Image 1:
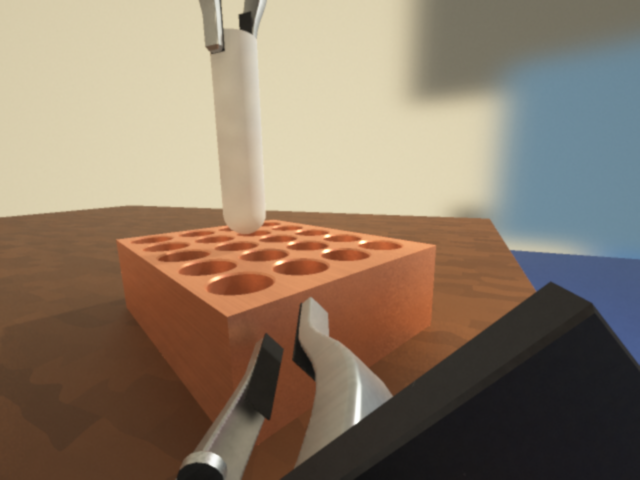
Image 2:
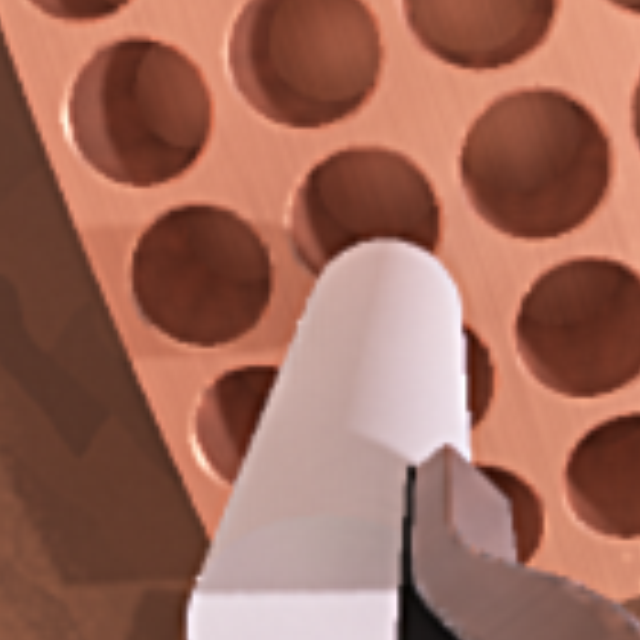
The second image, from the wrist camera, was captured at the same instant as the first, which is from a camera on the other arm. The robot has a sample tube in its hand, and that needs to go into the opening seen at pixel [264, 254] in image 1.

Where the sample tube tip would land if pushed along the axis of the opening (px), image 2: [390, 281]
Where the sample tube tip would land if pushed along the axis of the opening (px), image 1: [247, 248]
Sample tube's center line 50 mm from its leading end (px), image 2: [373, 386]
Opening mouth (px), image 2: [422, 384]
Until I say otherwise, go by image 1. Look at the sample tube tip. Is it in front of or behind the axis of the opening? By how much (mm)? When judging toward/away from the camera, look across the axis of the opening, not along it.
Behind, 21 mm
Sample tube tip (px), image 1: [246, 233]
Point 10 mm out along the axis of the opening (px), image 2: [421, 401]
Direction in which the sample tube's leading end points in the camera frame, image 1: [0.02, 0.98, 0.20]
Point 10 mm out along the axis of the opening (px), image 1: [263, 239]
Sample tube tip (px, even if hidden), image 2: [388, 295]
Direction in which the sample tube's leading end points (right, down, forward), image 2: [0.00, -0.25, 0.97]
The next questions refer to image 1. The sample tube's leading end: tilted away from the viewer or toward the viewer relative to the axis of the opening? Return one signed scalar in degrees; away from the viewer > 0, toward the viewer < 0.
0.0
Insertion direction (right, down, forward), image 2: [0.00, -0.25, 0.97]
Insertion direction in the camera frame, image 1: [0.02, 0.98, 0.20]
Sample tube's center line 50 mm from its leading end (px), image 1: [241, 158]
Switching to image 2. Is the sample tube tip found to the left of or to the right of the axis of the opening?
Left
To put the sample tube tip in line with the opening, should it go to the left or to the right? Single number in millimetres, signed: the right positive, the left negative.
9
